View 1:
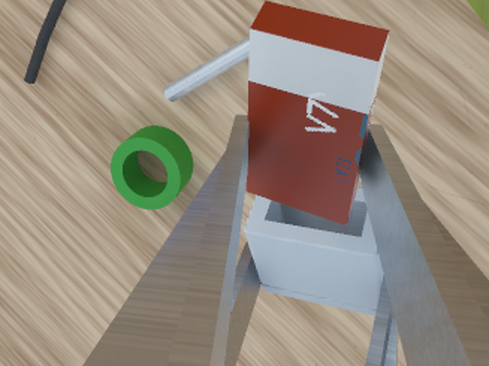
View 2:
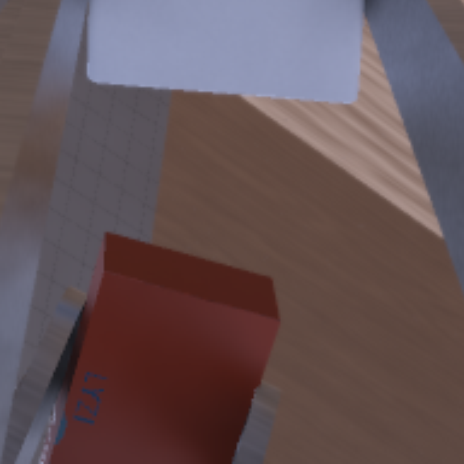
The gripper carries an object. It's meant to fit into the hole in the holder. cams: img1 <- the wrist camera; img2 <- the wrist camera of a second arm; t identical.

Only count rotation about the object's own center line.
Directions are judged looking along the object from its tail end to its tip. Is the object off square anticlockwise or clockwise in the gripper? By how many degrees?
Clockwise, 16 degrees

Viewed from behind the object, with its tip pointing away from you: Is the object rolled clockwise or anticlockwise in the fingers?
Clockwise

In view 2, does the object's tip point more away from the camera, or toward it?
Toward
